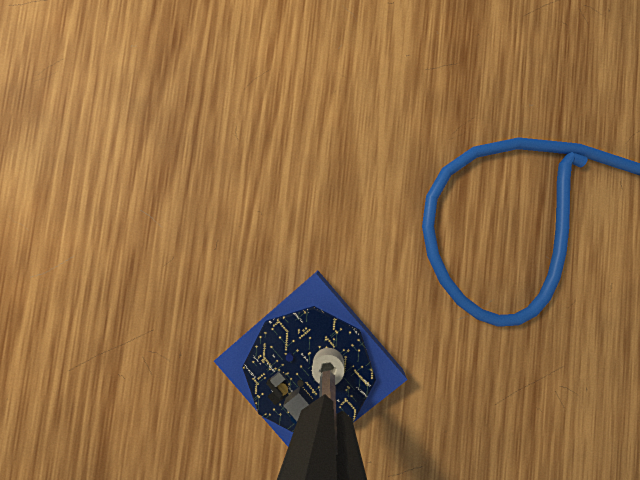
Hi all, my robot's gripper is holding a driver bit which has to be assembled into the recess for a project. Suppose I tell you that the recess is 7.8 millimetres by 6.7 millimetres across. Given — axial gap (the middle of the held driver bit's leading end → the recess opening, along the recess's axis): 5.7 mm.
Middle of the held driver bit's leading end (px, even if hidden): (327, 375)
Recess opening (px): (327, 370)
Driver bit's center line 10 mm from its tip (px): (327, 391)
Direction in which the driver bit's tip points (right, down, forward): [0.01, -0.34, 0.94]
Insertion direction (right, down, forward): [0.06, -0.07, 1.00]
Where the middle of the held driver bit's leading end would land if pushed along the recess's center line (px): (327, 370)

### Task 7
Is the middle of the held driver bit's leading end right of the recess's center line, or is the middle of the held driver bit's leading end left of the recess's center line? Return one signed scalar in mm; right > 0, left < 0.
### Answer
0

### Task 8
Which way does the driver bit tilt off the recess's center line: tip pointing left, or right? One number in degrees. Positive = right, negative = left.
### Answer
-4

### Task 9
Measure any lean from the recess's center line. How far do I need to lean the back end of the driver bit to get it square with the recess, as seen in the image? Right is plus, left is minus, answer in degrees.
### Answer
-4°

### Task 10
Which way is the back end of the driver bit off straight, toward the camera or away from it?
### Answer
Away from the camera, by 16°.

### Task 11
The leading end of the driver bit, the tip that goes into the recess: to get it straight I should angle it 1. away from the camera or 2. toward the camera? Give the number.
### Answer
1
